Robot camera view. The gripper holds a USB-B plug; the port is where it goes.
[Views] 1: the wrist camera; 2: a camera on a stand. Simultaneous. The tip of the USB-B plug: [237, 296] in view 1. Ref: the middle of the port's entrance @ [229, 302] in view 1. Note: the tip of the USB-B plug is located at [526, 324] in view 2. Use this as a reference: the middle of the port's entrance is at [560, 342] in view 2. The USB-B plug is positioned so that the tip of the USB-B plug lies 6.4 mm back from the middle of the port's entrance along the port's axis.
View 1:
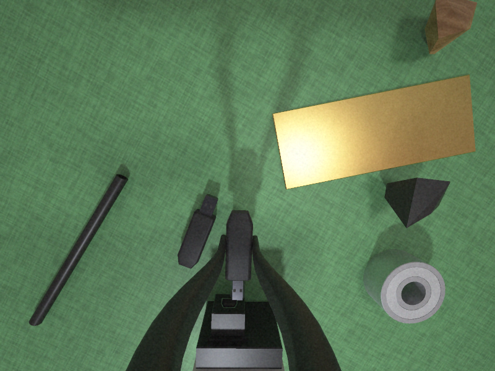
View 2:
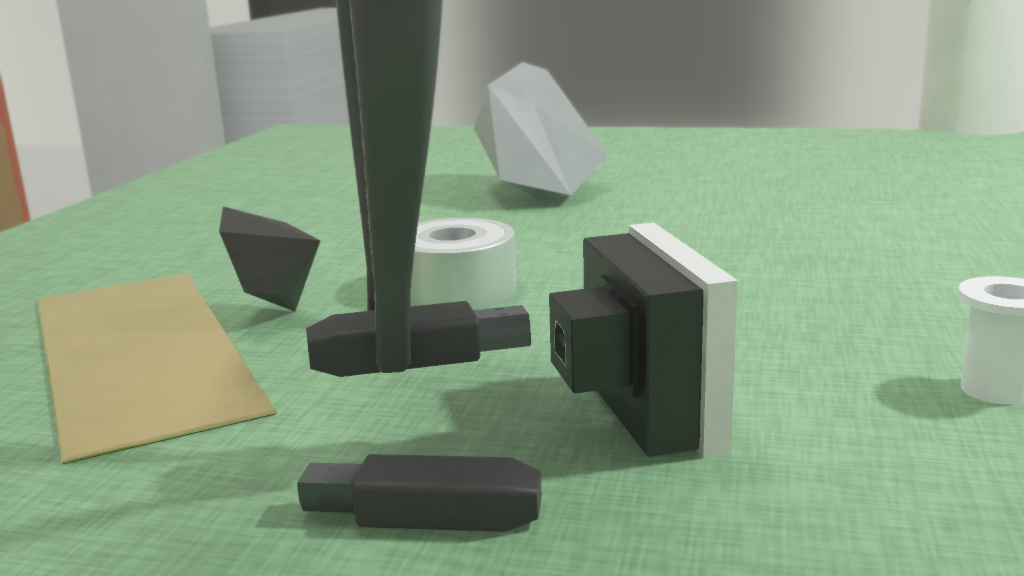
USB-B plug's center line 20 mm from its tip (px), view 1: [238, 262]
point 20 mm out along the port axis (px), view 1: [230, 269]
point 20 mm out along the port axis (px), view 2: [471, 353]
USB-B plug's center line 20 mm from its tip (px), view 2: [438, 334]
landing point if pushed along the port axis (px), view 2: [554, 320]
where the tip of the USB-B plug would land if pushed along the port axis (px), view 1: [237, 306]
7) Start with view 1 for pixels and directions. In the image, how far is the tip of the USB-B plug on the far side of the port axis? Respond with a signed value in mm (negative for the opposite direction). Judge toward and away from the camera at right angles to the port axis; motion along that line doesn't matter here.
-3
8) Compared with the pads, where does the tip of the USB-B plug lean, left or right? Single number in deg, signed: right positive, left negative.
0
